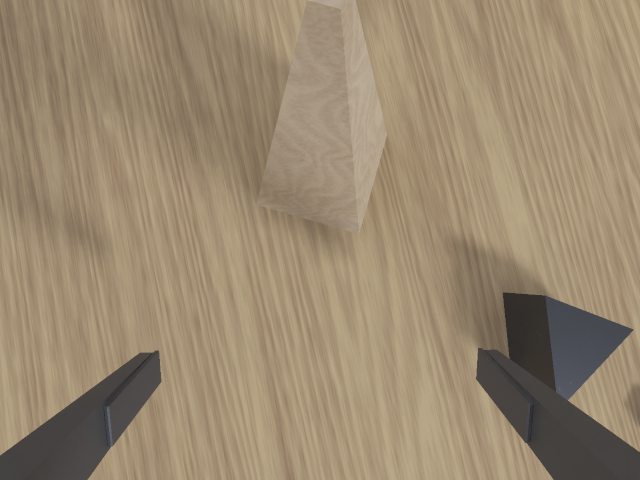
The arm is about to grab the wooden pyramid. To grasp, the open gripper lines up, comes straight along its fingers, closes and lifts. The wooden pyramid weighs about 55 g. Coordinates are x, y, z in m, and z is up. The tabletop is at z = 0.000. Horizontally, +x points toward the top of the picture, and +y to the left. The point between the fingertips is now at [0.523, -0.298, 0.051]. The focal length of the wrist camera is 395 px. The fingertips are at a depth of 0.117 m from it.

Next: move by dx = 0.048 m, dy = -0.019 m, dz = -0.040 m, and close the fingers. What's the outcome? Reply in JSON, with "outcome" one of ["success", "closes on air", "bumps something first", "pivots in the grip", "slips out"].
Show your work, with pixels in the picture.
Open fingertips: [249, 223] and [479, 222]
Their height above the table: 0.011 m
Way in: clear.
The fingers overlap it by 0.009 m from their tips.
They meet a corner or a slope.
That's too steep for friction to hold.
Answer: {"outcome": "slips out"}
